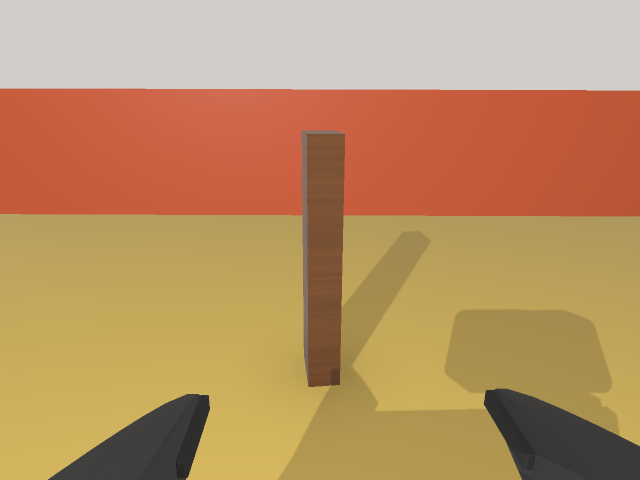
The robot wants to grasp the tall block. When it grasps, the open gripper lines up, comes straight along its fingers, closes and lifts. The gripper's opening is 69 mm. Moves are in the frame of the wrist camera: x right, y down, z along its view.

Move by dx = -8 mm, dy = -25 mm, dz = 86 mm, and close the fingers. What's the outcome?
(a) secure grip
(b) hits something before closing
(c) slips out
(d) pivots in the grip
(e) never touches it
a
